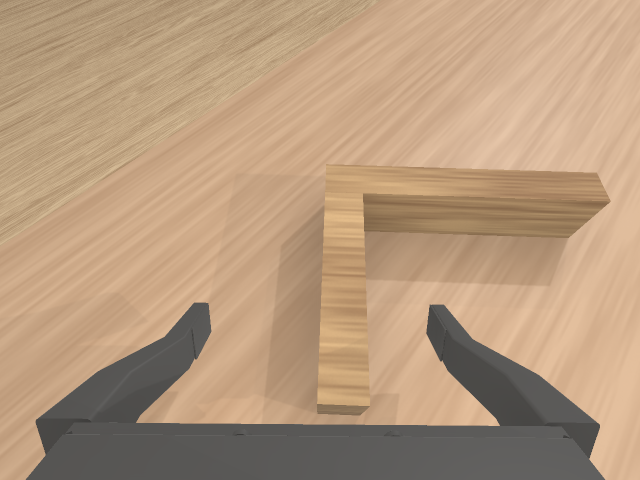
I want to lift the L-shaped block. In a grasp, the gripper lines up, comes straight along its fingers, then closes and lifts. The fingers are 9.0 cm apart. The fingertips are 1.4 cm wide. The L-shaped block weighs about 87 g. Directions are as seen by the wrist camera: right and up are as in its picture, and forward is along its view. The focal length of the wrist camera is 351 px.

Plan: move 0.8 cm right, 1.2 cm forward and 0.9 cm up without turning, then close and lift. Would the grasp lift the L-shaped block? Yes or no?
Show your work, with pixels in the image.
Open fingertips: [237, 291] and [437, 293]
Their height above the table: 2.1 cm
Way in: clear.
The fingers overlap it by 2.7 cm from their tips.
Width at the pads: 1.8 cm
Once gripped, the pads press on it head-on.
Weight: about 87 g
Center of mass: [411, 237]
The pads can hold that.
Answer: Yes
